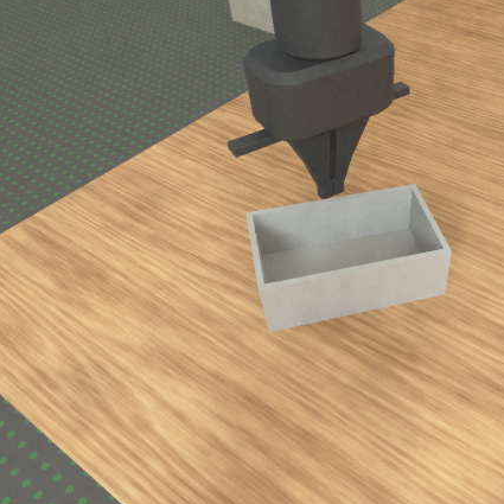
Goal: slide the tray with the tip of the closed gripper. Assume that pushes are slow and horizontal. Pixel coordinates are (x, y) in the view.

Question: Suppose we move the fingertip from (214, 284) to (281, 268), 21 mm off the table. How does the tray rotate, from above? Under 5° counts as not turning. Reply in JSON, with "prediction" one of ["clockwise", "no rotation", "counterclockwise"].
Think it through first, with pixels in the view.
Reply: In the view, it goes mostly right.
The center of mass is at (346, 259). Projected to the push's height, it's at (346, 254).
The push's line passes through the center of mass.
Pushing right, through the center of mass, slides it with almost no turn.
Answer: {"prediction": "no rotation"}
